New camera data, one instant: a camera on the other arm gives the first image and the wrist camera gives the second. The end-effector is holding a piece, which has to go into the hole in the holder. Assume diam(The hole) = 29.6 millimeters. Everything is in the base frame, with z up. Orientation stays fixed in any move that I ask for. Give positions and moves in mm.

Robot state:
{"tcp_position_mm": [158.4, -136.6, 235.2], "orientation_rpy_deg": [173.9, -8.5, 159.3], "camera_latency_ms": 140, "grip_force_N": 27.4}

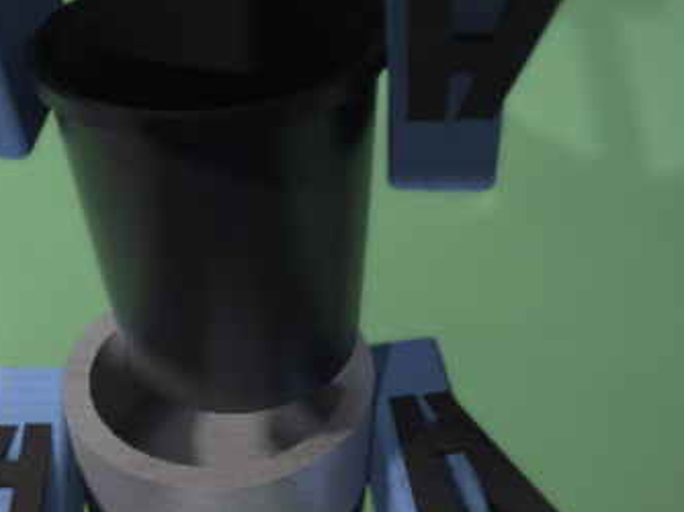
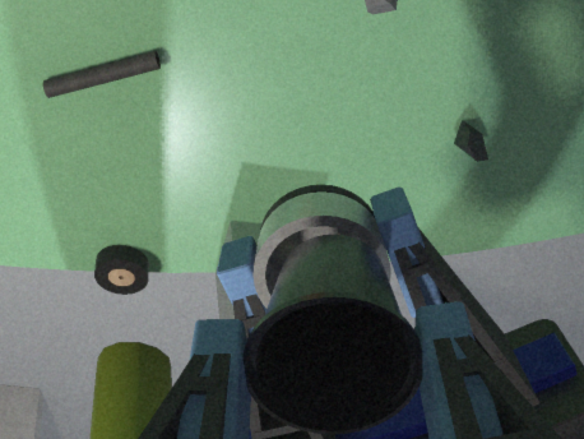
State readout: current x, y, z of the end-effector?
[158.4, -136.6, 235.2]

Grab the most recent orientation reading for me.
[173.9, -8.5, 159.3]

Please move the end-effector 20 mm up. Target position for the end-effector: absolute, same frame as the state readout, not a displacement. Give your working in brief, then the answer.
Now at [158.4, -136.6, 235.2]
Move by [0.0, 0.0, 20.0]
x: 158.4 + 0.0 = 158.4
y: -136.6 + 0.0 = -136.6
z: 235.2 + 20.0 = 255.2
Answer: [158.4, -136.6, 255.2]
